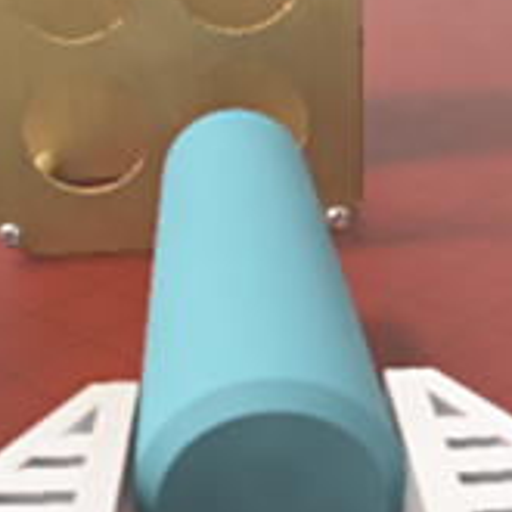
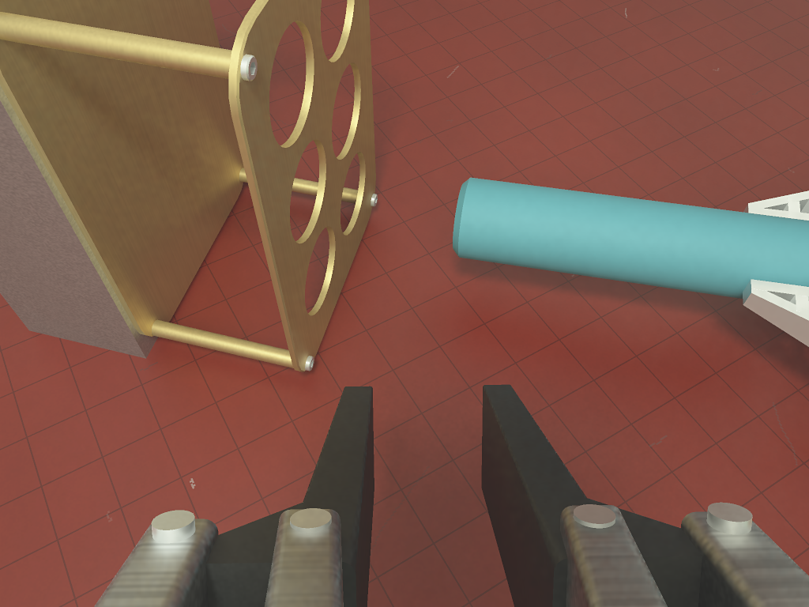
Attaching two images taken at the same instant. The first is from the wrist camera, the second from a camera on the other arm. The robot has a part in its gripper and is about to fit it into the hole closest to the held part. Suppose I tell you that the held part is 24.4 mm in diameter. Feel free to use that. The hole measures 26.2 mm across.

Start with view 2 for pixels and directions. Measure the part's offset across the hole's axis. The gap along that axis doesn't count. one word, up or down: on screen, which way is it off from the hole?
down

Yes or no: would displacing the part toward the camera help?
No

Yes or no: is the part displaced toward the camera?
Yes

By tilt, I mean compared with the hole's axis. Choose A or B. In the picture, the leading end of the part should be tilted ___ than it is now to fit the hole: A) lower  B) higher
B

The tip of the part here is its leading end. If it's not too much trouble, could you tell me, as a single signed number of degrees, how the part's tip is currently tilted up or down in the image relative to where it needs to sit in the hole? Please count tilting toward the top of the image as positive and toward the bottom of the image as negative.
-3°

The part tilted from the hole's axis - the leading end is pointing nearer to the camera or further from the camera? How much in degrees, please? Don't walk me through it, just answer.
1 deg further

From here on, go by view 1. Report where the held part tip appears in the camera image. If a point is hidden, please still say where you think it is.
(234, 176)

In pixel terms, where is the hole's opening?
(242, 123)

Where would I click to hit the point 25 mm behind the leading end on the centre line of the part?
(240, 224)

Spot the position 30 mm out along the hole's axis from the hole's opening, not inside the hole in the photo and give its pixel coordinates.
(243, 171)

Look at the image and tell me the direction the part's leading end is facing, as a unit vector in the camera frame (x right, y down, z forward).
[-0.06, -0.44, 0.90]

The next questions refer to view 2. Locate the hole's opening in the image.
(353, 194)

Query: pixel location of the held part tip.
(458, 216)

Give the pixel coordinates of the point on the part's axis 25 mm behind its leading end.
(541, 228)

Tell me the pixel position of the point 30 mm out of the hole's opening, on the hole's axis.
(446, 212)

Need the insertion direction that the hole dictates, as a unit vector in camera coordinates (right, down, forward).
[-0.97, -0.21, 0.14]

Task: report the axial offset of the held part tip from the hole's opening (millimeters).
34.0

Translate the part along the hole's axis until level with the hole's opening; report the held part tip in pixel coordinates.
(351, 196)

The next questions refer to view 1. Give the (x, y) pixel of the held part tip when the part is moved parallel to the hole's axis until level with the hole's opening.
(234, 121)

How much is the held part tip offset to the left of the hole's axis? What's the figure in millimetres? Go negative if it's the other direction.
+1.5
